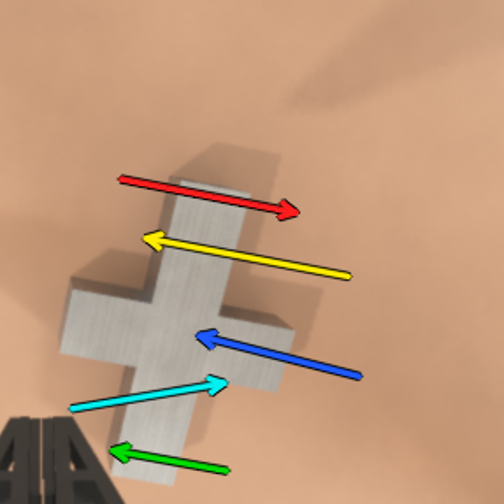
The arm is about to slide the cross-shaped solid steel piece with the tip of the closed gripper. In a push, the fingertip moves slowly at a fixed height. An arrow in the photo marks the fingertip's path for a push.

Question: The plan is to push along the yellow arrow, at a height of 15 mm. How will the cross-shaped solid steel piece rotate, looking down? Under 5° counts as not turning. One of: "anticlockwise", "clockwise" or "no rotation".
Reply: anticlockwise

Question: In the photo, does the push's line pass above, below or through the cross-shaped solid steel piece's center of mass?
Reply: Above it

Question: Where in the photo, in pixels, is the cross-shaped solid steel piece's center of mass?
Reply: (171, 333)

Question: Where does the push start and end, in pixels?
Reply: From (348, 276) to (146, 238)
